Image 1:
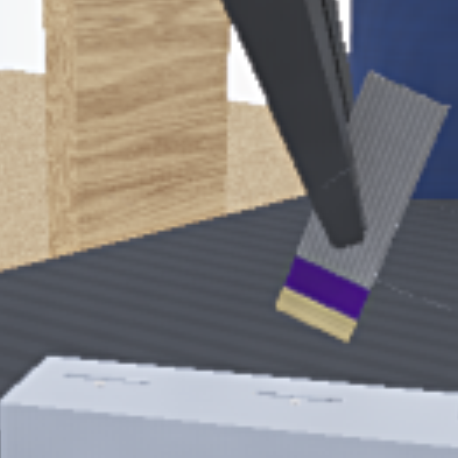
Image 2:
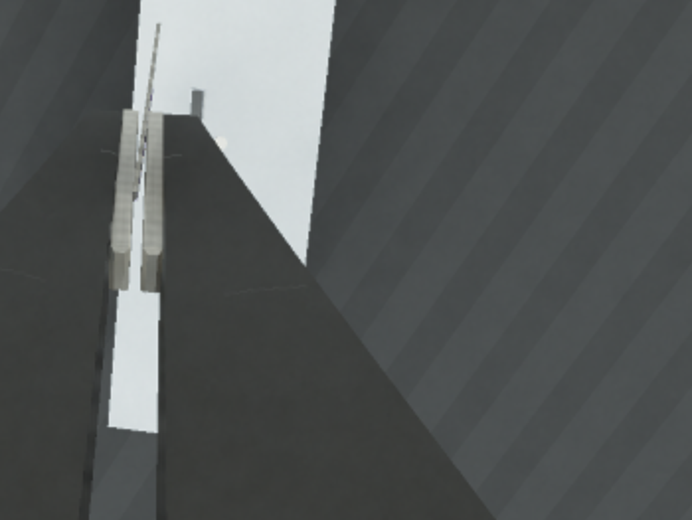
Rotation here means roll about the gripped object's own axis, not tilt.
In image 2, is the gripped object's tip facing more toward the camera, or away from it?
away
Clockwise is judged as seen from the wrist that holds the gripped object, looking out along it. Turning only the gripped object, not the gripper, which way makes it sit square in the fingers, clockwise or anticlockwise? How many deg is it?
anticlockwise, 5.2°
